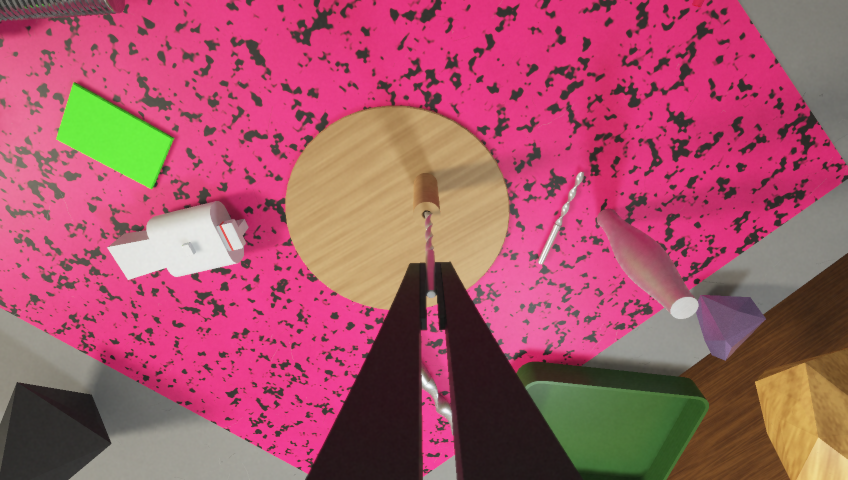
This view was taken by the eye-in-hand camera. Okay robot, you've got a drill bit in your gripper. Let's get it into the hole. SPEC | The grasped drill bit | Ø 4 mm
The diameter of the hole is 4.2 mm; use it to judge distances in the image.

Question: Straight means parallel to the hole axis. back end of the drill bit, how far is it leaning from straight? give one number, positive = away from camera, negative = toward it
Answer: +5°
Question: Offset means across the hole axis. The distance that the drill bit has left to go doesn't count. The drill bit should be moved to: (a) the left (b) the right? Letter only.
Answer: a
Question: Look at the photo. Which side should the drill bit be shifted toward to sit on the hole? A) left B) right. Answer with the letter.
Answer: A
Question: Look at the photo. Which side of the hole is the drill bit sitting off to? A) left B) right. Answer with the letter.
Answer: B
